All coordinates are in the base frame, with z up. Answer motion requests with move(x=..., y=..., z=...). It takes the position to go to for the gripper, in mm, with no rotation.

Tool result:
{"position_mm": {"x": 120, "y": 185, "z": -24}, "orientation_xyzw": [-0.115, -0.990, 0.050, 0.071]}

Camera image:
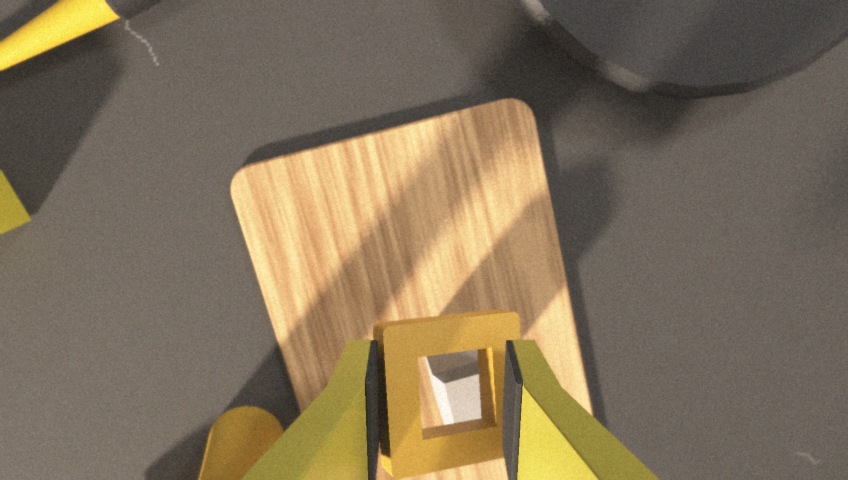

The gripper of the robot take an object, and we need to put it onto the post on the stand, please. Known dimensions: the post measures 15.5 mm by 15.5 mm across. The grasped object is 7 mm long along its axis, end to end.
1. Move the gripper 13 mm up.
move(x=120, y=185, z=-11)
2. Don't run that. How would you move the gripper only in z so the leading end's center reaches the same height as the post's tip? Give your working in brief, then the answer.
Now at {"x": 120, "y": 185, "z": -24}
Move by {"x": 0, "y": 0, "z": -8}
x: 120 + 0 = 120
y: 185 + 0 = 185
z: -24 - 8 = -32
Answer: move(x=120, y=185, z=-32)
